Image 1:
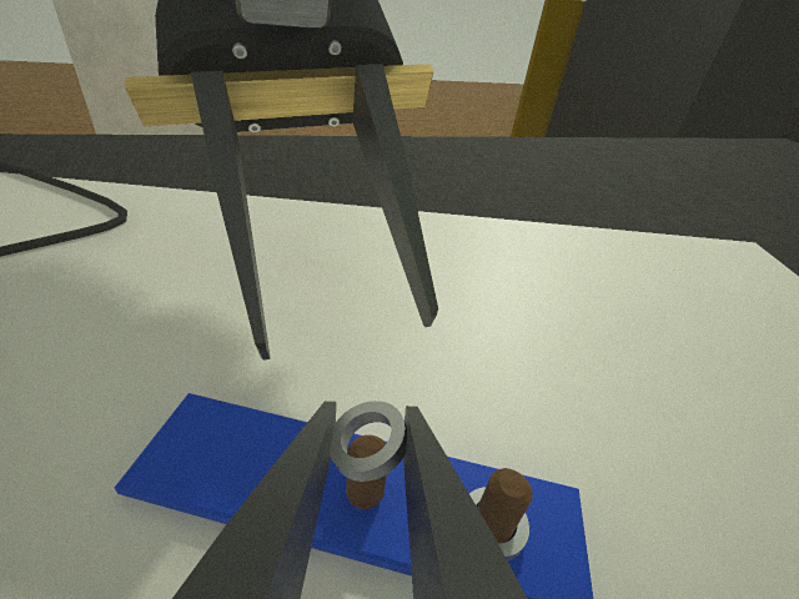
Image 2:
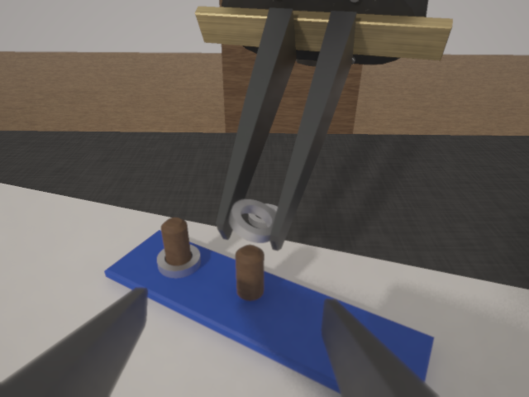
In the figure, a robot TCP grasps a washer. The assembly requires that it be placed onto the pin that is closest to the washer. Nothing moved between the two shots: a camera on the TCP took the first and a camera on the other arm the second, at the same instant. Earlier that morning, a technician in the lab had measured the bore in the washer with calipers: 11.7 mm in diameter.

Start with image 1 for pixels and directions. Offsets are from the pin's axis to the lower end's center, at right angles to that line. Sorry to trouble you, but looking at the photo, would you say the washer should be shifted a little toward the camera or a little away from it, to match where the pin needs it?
away
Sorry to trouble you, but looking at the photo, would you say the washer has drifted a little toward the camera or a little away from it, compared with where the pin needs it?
toward
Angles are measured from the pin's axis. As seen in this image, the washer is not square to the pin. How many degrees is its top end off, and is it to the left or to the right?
21.2 degrees, to the left
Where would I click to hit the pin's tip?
(369, 448)
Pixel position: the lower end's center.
(371, 444)
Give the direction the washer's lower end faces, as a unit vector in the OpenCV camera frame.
[0.27, 0.76, 0.59]
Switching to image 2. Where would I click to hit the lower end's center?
(252, 224)
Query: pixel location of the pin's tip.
(249, 250)
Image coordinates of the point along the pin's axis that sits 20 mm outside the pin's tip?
(248, 202)
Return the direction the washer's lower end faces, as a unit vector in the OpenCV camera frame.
[-0.35, 0.73, 0.59]
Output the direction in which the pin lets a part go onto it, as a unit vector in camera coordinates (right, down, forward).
[0.00, 0.85, 0.53]
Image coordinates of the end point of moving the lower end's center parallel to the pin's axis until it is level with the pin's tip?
(252, 242)
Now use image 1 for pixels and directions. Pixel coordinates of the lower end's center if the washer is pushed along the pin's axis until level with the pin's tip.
(369, 464)
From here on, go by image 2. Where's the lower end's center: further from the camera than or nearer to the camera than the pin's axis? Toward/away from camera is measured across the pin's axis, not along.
further
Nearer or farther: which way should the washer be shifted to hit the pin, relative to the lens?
Nearer
